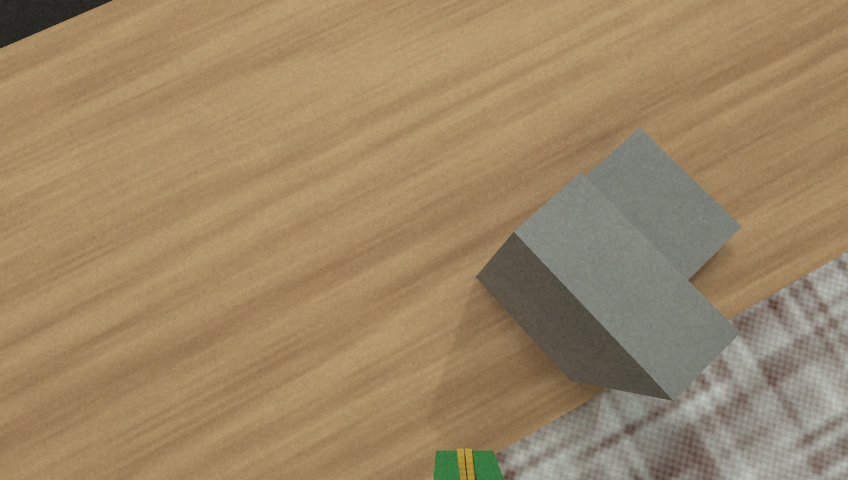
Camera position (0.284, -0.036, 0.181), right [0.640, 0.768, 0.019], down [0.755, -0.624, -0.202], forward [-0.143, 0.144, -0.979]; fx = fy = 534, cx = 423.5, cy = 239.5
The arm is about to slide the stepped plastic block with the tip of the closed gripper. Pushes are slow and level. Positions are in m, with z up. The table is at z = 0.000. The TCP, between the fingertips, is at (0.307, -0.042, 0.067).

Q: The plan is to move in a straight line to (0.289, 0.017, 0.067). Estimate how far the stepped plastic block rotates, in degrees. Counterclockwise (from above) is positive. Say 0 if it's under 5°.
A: -22

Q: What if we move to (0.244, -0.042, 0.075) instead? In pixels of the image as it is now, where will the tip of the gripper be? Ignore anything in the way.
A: (263, 219)

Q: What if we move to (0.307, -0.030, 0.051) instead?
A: (495, 415)

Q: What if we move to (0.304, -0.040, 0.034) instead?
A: (449, 420)

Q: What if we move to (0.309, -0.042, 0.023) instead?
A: (452, 437)
